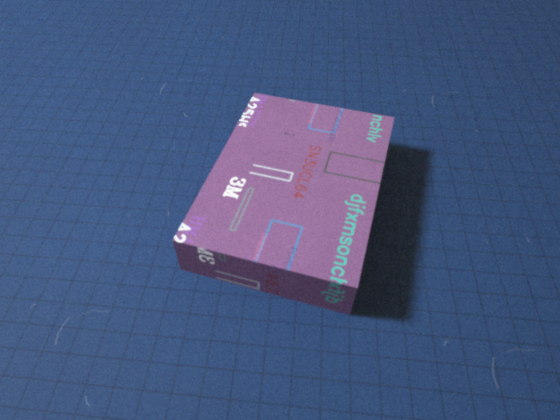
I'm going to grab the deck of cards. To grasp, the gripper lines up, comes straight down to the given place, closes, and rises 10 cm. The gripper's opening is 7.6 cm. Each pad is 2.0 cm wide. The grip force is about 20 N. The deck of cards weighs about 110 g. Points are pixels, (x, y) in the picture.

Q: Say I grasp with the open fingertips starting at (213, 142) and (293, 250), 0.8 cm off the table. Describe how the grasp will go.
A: A finger hits the deck of cards on the way in.
